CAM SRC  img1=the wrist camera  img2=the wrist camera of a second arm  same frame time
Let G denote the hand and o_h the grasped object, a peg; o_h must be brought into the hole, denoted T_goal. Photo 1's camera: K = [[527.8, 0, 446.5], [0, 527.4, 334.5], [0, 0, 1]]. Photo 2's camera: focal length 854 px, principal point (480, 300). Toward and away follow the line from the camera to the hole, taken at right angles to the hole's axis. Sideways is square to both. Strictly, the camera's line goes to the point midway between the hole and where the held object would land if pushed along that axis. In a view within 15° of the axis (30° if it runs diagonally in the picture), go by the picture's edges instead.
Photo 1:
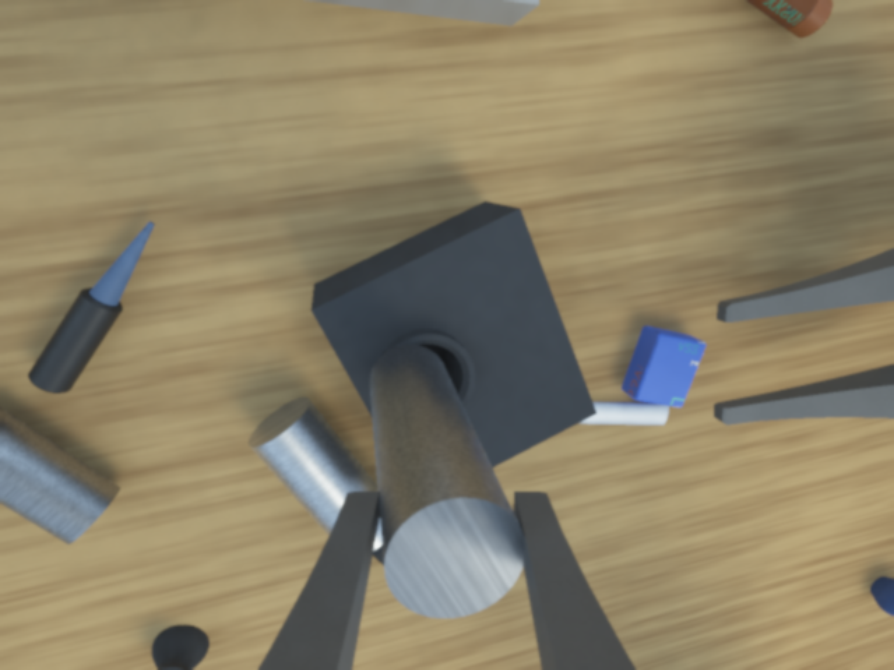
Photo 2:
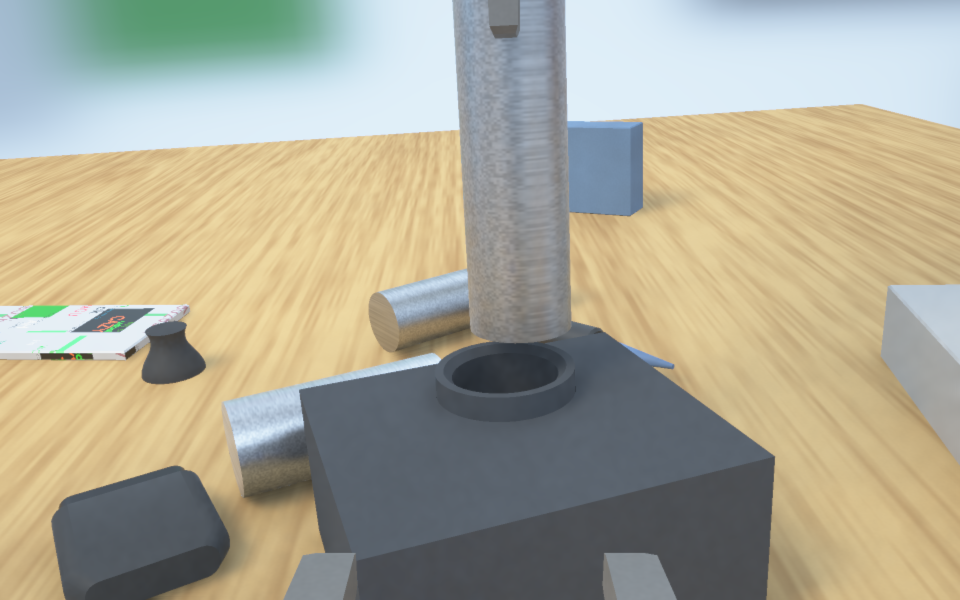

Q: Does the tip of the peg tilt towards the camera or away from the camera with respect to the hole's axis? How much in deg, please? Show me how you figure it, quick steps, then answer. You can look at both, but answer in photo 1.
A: Tip at (408, 381)
50 mm back along its center line: (432, 472)
If it were straight, that would be at (443, 472)
The difference has a component of 4.4 px towards the camera
At about 4.13 px/mm, that's 4.4 / 4.13 = 1.1 mm
Its tail end leans asin(1.1 / 50) = 1° that way, so its tip points away from the camera
=> 1° away
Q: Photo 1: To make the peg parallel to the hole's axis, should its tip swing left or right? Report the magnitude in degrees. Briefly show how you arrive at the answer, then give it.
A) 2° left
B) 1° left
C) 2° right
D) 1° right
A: Tip at (408, 381)
50 mm back along its center line: (432, 472)
If it were straight, that would be at (443, 472)
The difference has a component of 9.3 px left
At about 4.88 px/mm, that's 9.3 / 4.88 = 1.9 mm
Its tail end leans asin(1.9 / 50) = 2° that way, so its tip points right
=> A
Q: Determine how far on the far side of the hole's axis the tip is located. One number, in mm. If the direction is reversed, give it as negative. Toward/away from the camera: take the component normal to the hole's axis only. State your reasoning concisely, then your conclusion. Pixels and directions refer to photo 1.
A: Photo 1: tip at (408, 381), hole at (427, 381)
Photo 2: tip at (520, 325), hole at (504, 366)
Let g be the gap along the axis, d the offset away from photo 1's camera, and s the offset to the right in photo 1
s ≈ -5.1 mm
In photo 1 it looks -2.5 mm out along the axis: 0.42 g + 0.91 d + 0.03 s = -2.5
In photo 2 it looks 9.0 mm out along the axis: 0.91 g - 0.11 d - 0.39 s = 9.0
Solving: g = 7.0 mm, d = -5.8 mm
=> -5.8
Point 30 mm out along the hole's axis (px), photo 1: (447, 425)
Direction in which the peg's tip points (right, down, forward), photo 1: [-0.17, -0.29, 0.94]
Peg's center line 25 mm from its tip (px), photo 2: (516, 217)
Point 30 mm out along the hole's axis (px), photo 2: (497, 236)
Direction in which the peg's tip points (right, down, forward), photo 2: [0.05, 0.96, 0.29]
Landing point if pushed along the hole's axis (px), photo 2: (522, 354)
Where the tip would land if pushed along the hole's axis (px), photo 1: (405, 372)
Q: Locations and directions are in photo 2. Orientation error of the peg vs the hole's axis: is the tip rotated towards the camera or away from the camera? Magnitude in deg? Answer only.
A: 2° towards
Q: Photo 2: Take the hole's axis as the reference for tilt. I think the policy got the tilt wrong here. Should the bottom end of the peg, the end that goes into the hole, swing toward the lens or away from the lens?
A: away
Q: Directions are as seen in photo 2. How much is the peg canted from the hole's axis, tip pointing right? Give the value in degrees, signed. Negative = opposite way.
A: -1
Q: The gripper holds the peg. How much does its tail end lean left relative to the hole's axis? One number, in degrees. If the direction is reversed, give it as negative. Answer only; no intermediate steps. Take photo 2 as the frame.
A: -1
